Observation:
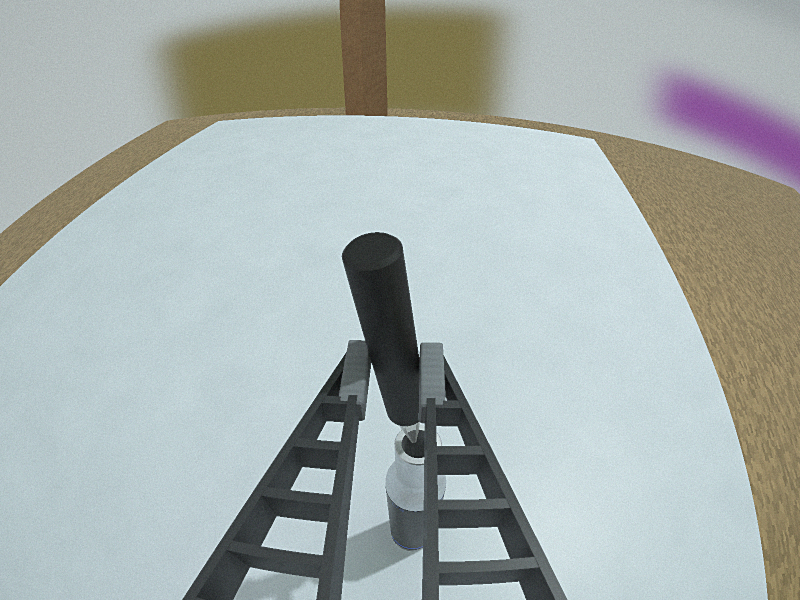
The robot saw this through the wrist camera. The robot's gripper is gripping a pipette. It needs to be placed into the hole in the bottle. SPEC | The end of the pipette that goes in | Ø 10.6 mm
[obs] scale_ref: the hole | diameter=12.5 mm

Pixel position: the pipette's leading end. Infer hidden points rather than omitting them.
[413, 440]
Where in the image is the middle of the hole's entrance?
[418, 443]
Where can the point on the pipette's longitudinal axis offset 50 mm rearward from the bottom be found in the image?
[396, 361]
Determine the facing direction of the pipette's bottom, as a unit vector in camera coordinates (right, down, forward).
[0.13, 0.72, 0.68]
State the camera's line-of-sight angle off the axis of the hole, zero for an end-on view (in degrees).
28°
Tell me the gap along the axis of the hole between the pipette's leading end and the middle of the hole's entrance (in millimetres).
0.3 mm
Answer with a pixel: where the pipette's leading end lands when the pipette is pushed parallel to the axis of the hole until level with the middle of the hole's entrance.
[413, 440]
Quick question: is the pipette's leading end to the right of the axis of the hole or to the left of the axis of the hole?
left
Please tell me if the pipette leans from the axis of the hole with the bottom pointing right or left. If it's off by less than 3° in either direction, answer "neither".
right
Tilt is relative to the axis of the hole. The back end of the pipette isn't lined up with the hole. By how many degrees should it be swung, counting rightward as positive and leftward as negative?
+6°
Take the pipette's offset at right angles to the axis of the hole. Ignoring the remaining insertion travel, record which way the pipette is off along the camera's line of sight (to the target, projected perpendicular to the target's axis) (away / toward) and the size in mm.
Away, 1.1 mm
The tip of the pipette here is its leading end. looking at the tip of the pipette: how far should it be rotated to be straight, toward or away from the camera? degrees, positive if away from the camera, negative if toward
-3°
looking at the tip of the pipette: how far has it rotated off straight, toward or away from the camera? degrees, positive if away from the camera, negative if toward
+3°
